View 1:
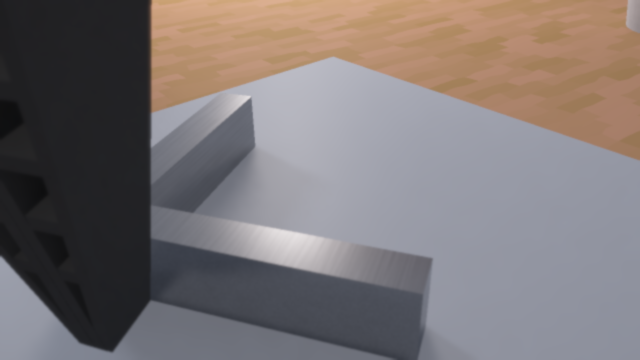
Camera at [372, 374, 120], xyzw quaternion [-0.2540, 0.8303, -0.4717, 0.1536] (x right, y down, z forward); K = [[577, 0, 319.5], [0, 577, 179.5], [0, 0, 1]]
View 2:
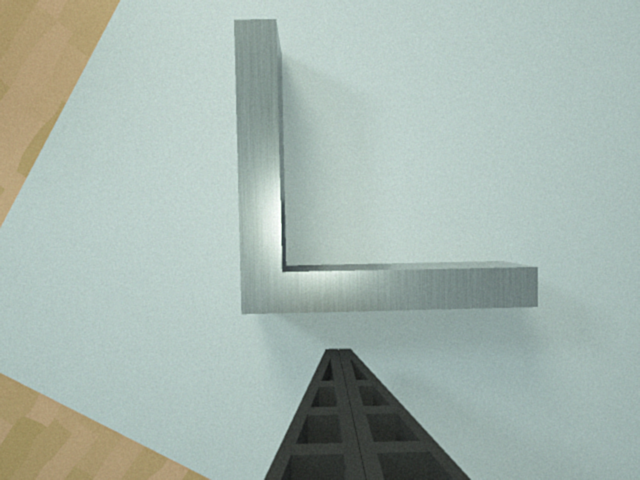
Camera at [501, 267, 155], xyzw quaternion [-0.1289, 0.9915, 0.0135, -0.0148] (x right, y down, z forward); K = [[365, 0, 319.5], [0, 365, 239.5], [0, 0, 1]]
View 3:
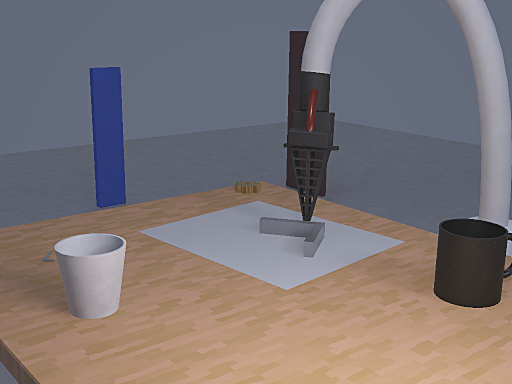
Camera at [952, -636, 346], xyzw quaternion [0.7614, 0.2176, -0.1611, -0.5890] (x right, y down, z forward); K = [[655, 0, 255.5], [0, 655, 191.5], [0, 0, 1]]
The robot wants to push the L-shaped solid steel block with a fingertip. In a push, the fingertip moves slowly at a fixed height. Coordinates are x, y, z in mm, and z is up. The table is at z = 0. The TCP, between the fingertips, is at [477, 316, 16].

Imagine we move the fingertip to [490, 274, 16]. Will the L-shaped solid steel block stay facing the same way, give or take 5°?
Yes

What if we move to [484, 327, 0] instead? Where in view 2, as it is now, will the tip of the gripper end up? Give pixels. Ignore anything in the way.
[312, 374]
